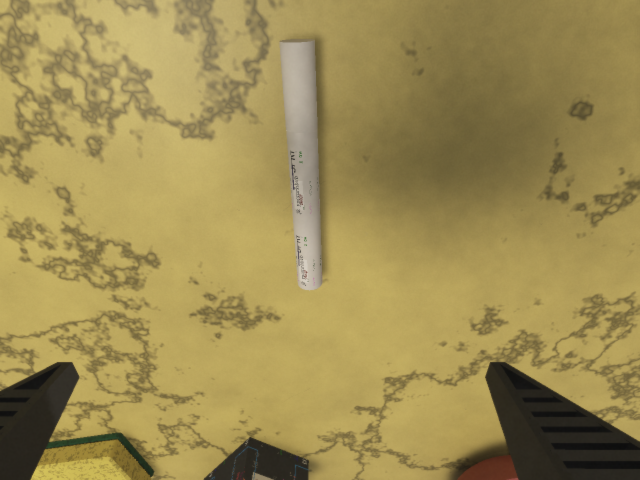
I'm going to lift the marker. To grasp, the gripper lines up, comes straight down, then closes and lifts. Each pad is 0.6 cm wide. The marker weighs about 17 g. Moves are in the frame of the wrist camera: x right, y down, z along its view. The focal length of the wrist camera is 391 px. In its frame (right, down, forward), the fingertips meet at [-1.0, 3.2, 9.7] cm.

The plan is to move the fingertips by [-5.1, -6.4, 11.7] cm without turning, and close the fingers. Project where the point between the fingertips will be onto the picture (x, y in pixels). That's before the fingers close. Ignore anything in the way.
[208, 181]

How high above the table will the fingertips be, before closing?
1.0 cm

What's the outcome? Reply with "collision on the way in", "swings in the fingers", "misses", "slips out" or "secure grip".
collision on the way in
